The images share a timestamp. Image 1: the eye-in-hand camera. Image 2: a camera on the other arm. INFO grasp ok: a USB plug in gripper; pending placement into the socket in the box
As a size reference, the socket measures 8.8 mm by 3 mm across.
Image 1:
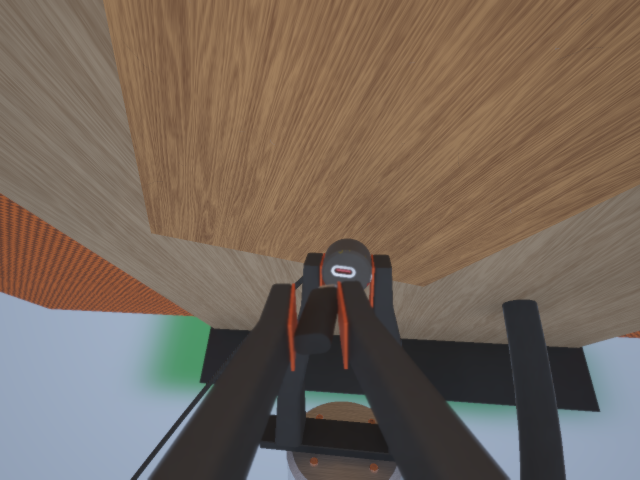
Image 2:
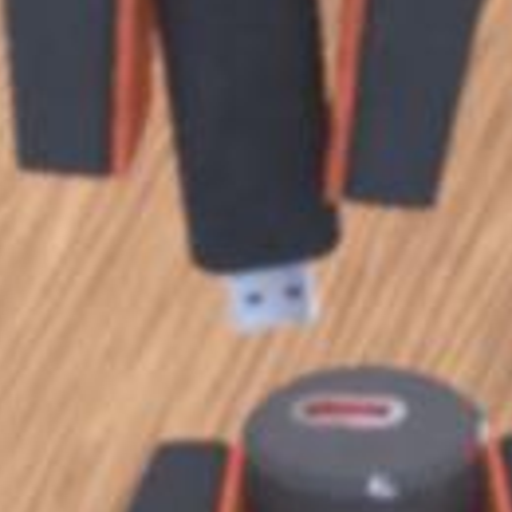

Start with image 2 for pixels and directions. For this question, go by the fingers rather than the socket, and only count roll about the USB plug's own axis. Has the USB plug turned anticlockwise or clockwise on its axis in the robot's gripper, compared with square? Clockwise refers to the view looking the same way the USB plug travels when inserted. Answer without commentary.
Anticlockwise
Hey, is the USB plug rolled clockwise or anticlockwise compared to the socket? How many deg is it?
Anticlockwise, 20°
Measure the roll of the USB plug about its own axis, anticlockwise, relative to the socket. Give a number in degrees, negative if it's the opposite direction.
20
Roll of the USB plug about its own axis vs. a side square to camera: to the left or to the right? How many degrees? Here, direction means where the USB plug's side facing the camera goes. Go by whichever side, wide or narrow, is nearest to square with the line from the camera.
Right, 8°
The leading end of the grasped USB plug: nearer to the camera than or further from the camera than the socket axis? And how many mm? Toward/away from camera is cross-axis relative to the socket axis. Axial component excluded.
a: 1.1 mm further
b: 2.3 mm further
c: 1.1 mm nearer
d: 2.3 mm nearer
d
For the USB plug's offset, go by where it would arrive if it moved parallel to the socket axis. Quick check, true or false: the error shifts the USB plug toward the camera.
True
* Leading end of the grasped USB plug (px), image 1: x=327, y=287
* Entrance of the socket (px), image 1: x=343, y=271
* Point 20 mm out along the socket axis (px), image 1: x=341, y=292
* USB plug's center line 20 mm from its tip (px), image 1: x=320, y=311
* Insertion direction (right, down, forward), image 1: [0.13, -0.36, 0.92]
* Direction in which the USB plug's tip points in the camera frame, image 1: [0.18, -0.35, 0.92]
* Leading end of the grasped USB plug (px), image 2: x=275, y=323
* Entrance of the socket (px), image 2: x=347, y=410
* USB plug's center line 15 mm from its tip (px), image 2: x=257, y=169
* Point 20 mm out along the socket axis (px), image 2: x=341, y=220
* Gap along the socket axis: 11.0 mm
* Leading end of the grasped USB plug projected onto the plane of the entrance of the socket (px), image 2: x=280, y=425
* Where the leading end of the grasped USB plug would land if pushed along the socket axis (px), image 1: x=329, y=275
